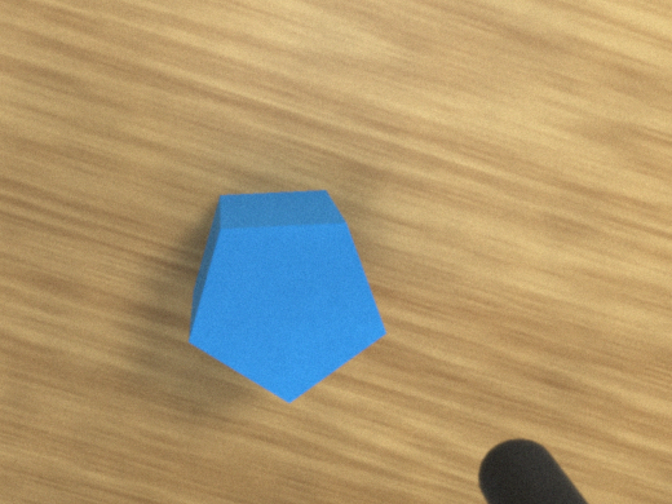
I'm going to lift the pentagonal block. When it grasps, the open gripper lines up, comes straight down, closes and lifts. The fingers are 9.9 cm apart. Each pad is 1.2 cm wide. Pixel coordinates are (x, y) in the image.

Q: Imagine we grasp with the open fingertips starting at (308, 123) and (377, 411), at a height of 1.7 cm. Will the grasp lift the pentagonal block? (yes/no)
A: yes
